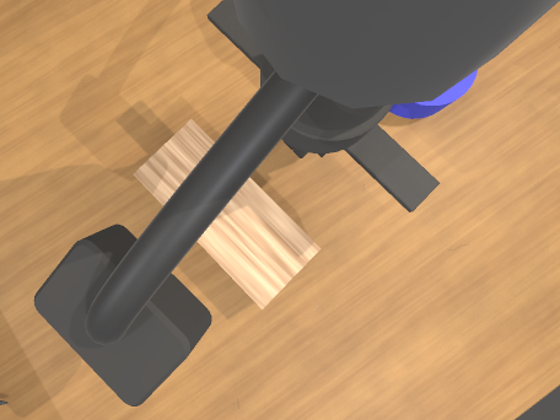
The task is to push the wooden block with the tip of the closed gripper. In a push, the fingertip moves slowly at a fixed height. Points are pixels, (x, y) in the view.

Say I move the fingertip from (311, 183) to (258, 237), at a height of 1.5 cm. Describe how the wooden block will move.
It slides, and turns clockwise by about 25° (seen from above).
